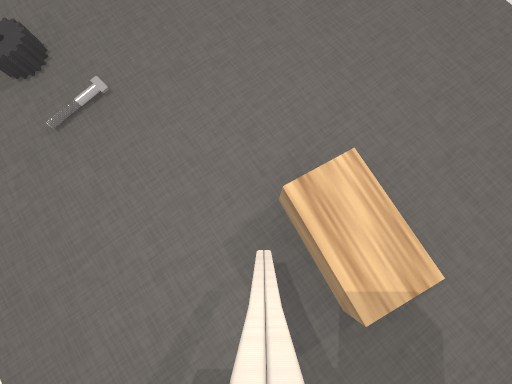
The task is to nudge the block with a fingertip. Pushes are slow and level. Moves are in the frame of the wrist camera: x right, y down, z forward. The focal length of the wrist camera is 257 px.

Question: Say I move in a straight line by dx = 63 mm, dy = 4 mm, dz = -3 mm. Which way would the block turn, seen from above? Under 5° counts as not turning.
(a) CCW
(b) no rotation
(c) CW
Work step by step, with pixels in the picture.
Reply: The push goes from (263, 252) to (396, 262).
In the picture, it goes mostly right.
The center of mass is at (348, 232). Projected to the push's height, it's at (355, 231).
The push's line passes below the center of mass.
Pushing right, below the center of mass, turns it counterclockwise.
Answer: a

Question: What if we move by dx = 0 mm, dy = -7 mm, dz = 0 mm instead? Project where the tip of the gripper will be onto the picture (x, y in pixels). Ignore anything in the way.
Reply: (263, 238)

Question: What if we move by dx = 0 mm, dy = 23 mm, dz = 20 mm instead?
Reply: (262, 284)
